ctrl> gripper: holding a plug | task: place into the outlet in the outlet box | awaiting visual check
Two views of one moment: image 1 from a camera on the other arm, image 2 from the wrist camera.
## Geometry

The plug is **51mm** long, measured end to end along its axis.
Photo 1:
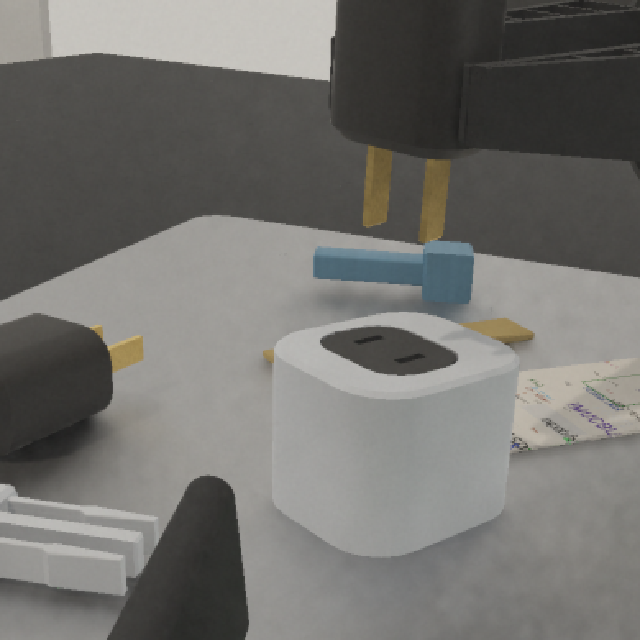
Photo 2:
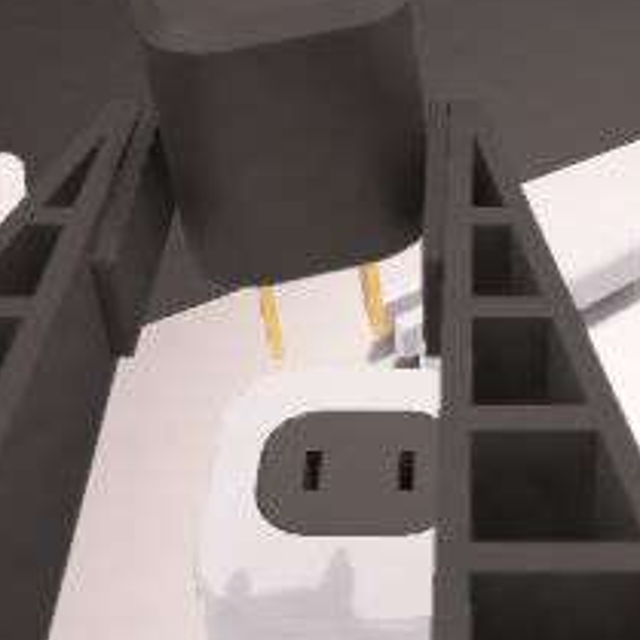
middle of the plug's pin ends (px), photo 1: (402,232)
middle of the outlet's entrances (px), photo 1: (389,348)
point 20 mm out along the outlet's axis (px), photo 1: (394,252)
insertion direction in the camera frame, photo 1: [-0.09, 0.91, 0.41]
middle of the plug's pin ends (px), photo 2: (325,332)
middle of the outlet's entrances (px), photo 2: (359,470)
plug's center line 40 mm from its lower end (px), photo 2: (283,61)
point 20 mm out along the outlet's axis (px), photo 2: (350,365)
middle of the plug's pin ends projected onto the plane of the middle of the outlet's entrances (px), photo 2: (337,464)
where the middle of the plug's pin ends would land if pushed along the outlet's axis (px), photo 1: (395,354)
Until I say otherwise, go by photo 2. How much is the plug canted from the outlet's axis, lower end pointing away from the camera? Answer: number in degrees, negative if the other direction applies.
0
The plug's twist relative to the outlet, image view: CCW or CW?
CCW
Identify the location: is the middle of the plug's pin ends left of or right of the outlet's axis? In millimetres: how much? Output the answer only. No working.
left, 3 mm
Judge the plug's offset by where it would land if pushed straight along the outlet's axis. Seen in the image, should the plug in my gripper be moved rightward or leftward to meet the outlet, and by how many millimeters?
Rightward, 3 mm
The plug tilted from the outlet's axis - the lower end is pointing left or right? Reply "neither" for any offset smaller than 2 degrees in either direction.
right
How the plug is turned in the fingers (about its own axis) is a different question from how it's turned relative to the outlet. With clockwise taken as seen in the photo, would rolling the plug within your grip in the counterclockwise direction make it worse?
Yes
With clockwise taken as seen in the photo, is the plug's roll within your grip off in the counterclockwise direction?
Yes
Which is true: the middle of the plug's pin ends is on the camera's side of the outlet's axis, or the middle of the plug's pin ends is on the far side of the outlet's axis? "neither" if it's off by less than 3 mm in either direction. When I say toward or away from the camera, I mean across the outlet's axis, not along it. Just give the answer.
neither
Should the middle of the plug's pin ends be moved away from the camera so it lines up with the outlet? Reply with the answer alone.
no
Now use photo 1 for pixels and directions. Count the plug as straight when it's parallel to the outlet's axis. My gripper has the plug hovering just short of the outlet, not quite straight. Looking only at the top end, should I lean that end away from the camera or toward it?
Away from the camera.
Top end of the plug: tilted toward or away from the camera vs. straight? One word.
toward
